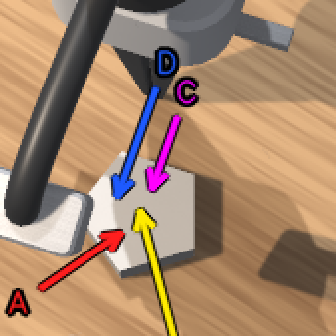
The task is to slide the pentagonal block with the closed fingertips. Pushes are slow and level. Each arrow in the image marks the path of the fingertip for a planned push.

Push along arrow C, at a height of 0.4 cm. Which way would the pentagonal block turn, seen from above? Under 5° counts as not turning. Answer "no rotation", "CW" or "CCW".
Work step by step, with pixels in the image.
The push goes from (176, 118) to (152, 188).
In the image, it goes mostly down.
The center of mass is at (141, 215).
The push's line passes through the center of mass.
Pushing down, through the center of mass, slides it with almost no turn.
Answer: no rotation
